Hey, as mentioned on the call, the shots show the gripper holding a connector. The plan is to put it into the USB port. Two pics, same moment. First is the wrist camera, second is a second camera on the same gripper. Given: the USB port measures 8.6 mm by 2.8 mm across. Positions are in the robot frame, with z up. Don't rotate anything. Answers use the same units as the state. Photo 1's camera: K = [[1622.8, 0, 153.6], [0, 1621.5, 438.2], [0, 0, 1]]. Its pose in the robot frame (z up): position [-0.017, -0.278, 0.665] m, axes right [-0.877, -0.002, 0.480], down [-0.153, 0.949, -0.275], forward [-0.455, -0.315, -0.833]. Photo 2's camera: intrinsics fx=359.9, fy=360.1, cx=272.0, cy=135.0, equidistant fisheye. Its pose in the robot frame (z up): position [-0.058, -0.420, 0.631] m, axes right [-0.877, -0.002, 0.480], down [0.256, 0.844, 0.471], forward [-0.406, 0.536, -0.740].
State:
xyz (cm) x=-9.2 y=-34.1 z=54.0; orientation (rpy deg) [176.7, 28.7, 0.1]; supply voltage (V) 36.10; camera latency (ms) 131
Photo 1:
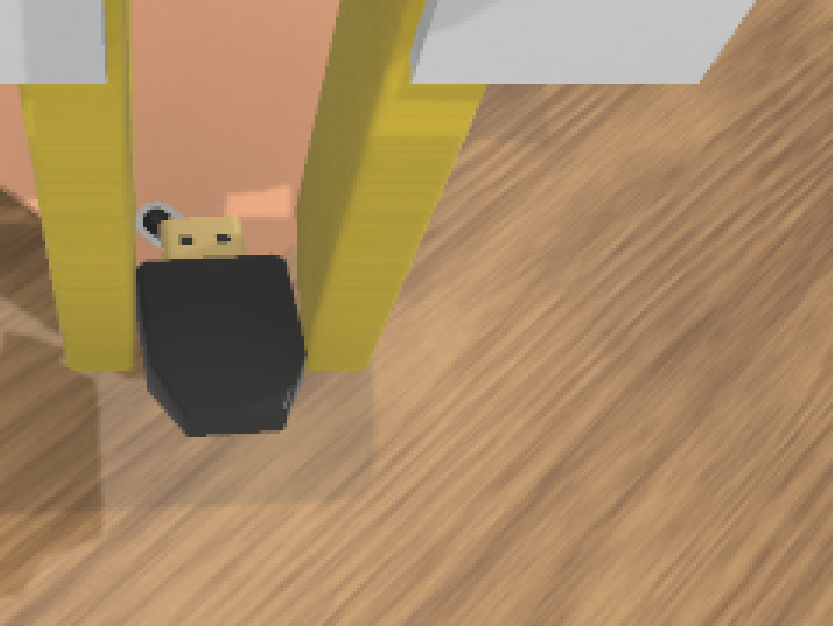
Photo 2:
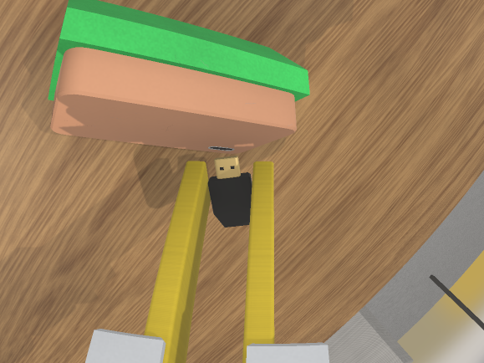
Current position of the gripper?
x=-9.2 y=-34.1 z=54.0
